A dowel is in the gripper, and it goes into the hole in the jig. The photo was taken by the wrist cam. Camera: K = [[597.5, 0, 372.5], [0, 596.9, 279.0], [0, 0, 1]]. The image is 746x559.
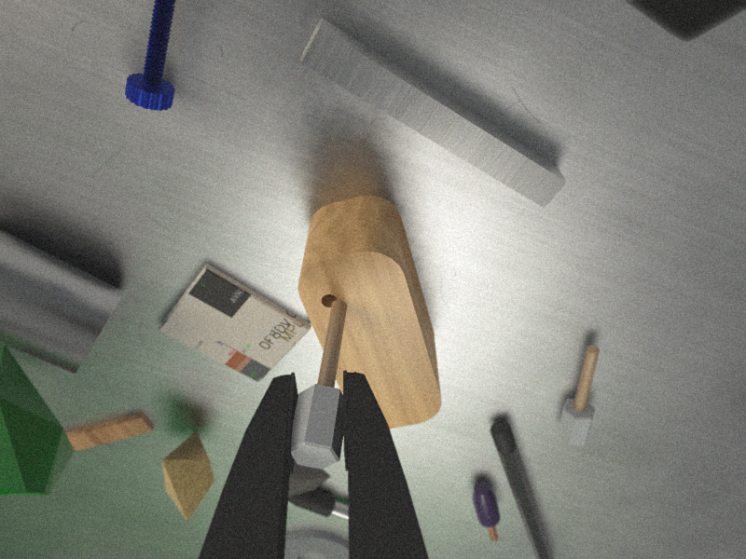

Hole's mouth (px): (329, 301)
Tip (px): (339, 305)
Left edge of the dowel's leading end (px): (331, 304)
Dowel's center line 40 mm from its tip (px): (317, 432)
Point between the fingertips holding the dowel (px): (320, 382)
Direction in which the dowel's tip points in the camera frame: [0.09, -0.71, 0.70]
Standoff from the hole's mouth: 1 mm
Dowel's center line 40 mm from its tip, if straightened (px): (329, 415)
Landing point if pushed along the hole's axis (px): (339, 304)
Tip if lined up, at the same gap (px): (329, 302)
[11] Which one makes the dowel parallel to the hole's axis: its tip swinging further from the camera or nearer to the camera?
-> Further
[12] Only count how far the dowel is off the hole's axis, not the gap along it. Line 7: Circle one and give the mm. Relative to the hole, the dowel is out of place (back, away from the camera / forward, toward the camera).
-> Back, away from the camera, 1 mm
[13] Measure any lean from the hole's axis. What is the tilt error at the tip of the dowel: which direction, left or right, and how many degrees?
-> Right, 3.2°
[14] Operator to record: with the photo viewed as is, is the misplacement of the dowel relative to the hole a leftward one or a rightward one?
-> Rightward
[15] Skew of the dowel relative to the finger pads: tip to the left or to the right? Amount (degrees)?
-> Right, 7.4°
